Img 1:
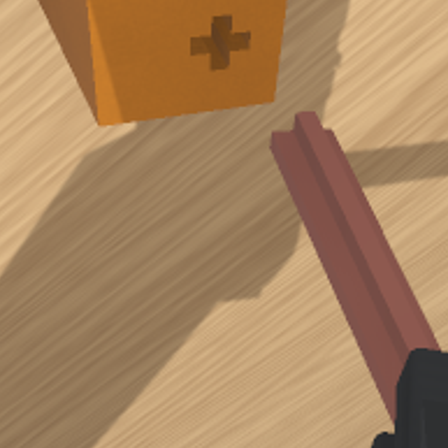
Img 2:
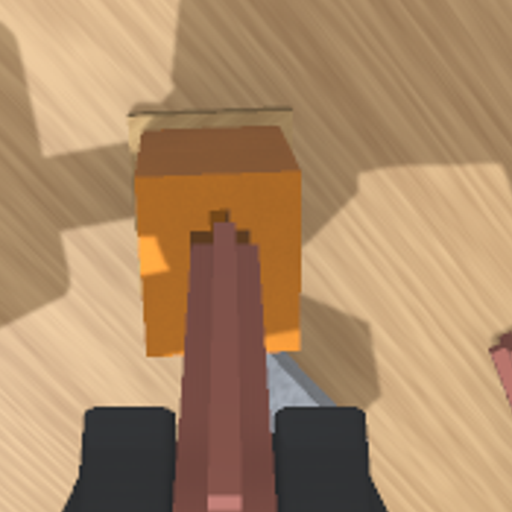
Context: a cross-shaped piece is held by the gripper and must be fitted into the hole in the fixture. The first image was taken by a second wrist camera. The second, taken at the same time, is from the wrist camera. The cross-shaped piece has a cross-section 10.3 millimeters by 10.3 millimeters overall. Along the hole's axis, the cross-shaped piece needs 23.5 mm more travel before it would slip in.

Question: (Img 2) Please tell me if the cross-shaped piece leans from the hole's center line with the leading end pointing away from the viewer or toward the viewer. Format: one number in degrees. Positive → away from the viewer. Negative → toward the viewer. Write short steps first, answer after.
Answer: If it were straight, the cross-shaped piece would be seen about 16° from end-on
It's seen about 22° from end-on
Its back end leans 22 - 16 = 6° away from the viewer, so its leading end points toward the viewer
Answer: -6

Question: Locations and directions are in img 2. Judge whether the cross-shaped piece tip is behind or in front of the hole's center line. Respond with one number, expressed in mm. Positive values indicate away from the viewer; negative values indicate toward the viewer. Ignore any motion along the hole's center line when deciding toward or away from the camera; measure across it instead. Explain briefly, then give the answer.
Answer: Img 2: leading end at (224, 254), hole at (220, 240)
Img 1: leading end at (300, 137), hole at (220, 43)
Let g be the gap along the axis, d the offset away from img 2's camera, and s the offset to the right in img 2
s ≈ 0.4 mm
In img 2 it looks 2.3 mm out along the axis: 0.27 g + 0.96 d = 2.3
In img 1 it looks 17.6 mm out along the axis: 0.69 g - 0.28 d + 0.67 s = 17.6
Solving: g = 23.4 mm, d = -4.2 mm
Answer: -4.2

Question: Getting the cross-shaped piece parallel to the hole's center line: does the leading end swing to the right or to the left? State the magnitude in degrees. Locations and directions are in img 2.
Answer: 3° left
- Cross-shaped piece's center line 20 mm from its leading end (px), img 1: (342, 227)
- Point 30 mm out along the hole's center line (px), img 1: (293, 171)
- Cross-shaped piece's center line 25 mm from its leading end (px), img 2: (224, 326)
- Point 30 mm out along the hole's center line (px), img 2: (227, 294)
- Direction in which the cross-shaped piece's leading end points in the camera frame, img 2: [0.00, -0.56, 0.83]
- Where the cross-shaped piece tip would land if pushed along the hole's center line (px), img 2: (219, 215)
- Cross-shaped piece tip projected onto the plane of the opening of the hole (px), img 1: (244, 40)
